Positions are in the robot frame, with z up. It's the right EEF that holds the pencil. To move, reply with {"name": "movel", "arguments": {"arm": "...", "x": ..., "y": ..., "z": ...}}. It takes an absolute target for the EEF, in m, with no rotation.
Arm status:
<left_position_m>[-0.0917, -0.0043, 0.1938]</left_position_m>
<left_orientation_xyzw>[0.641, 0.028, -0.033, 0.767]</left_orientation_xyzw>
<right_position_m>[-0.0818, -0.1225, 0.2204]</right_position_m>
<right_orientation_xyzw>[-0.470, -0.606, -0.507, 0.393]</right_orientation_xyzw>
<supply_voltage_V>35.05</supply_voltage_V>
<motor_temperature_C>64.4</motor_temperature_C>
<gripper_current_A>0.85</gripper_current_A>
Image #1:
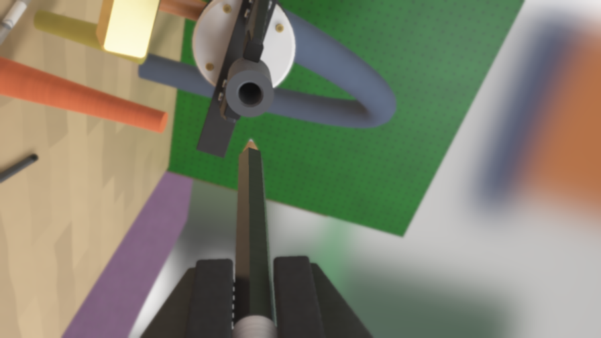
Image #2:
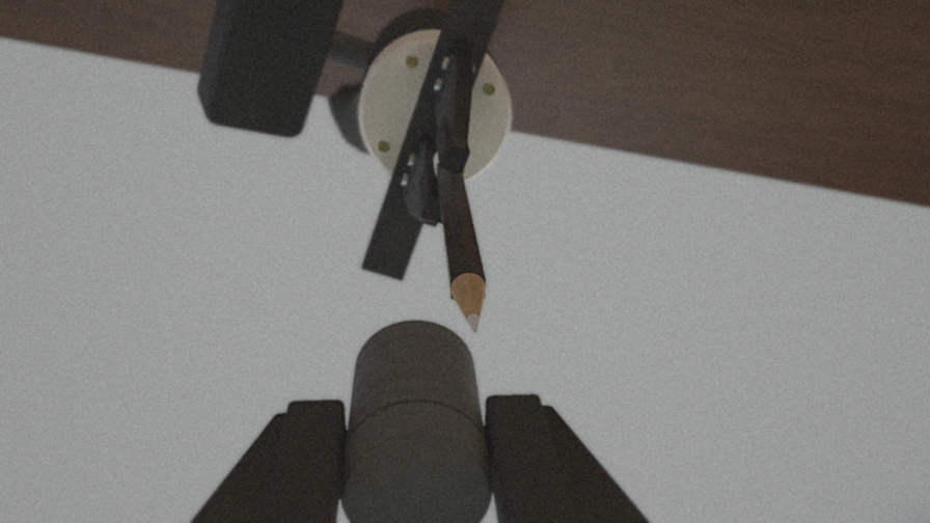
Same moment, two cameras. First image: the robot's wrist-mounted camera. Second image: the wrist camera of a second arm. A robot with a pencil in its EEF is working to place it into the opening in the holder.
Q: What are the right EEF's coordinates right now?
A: [-0.0818, -0.1225, 0.2204]

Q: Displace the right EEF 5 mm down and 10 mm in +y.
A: {"name": "movel", "arguments": {"arm": "right", "x": -0.0818, "y": -0.1125, "z": 0.2154}}
